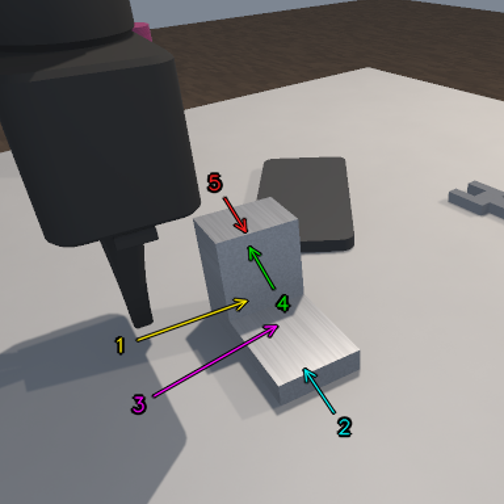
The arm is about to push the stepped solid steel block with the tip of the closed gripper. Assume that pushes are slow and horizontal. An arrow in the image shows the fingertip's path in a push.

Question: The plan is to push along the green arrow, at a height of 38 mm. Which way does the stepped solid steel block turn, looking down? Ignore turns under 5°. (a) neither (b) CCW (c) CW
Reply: a
